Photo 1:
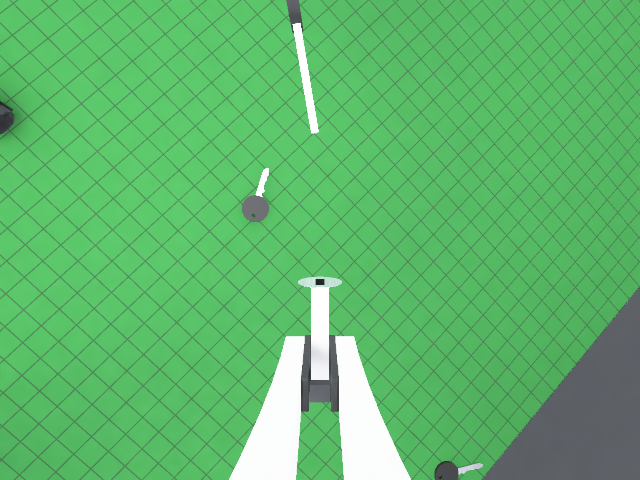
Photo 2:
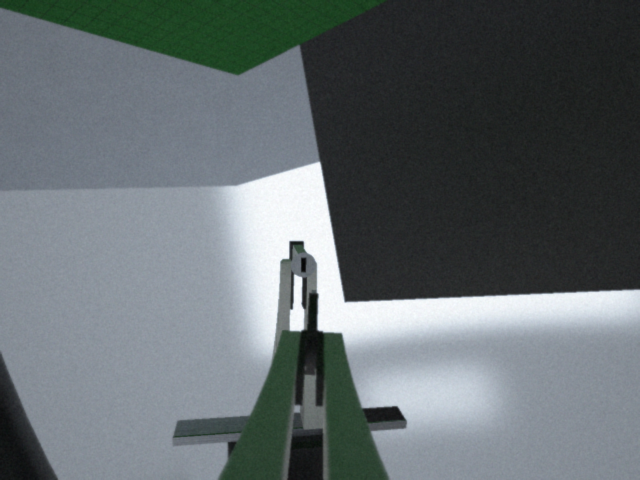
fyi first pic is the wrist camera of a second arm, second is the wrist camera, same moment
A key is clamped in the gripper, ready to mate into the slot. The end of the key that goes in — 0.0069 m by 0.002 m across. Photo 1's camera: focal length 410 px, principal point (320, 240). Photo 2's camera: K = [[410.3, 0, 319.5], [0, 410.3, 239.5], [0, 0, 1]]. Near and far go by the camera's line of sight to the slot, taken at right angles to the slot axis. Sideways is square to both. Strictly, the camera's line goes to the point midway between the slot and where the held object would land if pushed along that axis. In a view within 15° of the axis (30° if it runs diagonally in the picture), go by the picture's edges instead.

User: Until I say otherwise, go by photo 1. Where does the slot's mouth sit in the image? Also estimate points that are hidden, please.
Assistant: (319, 282)
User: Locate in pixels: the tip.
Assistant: (315, 133)
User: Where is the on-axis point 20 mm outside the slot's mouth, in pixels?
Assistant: (319, 213)
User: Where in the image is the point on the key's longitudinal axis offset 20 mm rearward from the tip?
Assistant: (302, 56)
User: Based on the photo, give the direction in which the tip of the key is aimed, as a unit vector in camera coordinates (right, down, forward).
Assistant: [0.17, 0.98, 0.14]
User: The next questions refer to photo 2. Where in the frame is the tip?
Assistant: (313, 296)
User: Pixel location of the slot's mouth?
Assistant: (303, 265)
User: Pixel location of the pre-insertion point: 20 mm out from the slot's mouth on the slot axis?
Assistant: (309, 275)
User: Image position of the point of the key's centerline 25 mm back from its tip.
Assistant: (312, 317)
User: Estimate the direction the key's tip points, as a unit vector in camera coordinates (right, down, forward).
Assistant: [0.00, -0.16, 0.99]
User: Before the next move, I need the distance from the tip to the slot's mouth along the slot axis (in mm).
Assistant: 42.0
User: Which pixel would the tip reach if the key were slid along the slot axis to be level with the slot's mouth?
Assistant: (300, 270)
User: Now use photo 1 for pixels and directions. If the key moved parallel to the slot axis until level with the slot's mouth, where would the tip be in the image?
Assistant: (315, 284)
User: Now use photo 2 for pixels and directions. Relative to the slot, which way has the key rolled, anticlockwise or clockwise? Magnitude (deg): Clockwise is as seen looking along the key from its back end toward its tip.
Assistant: 1 deg clockwise
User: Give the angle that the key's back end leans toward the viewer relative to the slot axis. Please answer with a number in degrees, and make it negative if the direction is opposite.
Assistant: +5
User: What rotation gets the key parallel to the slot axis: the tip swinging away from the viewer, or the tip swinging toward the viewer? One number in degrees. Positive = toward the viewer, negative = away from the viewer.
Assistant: +5
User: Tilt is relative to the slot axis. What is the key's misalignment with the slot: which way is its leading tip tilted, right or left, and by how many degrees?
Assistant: Right, 8 degrees
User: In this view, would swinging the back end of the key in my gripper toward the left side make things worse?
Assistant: Yes
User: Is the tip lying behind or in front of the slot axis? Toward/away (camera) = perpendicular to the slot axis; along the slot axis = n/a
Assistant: behind
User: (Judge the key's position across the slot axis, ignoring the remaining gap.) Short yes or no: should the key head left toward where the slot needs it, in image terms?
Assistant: No
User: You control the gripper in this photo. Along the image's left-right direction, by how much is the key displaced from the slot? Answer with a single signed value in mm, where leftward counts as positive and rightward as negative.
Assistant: +2.6 mm
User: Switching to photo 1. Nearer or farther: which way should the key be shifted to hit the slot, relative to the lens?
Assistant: Farther
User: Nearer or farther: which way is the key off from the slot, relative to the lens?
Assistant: Nearer
